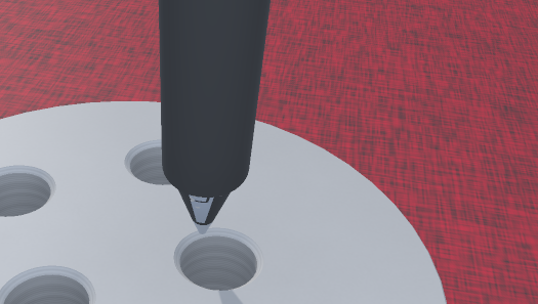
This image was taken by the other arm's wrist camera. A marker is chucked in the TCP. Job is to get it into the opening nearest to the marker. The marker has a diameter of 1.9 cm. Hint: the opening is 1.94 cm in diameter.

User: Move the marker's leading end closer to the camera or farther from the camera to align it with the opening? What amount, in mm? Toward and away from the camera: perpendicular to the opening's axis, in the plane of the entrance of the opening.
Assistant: 2.4 mm closer
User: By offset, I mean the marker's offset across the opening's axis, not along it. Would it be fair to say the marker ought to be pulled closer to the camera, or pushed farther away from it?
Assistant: pulled
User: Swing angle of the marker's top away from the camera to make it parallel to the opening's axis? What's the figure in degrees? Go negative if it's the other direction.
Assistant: 12
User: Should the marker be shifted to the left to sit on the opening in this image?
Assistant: No
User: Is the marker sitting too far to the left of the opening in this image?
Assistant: Yes
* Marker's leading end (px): (202, 231)
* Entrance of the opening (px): (219, 257)
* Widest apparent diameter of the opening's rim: 78 px
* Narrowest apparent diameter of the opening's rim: 54 px
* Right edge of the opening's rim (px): (257, 260)
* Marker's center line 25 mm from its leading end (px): (205, 163)
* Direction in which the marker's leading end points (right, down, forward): [-0.06, 0.63, 0.78]
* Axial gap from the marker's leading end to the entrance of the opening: 6.3 mm
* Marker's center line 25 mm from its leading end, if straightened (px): (206, 147)
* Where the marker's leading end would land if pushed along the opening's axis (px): (201, 249)
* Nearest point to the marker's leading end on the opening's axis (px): (220, 239)
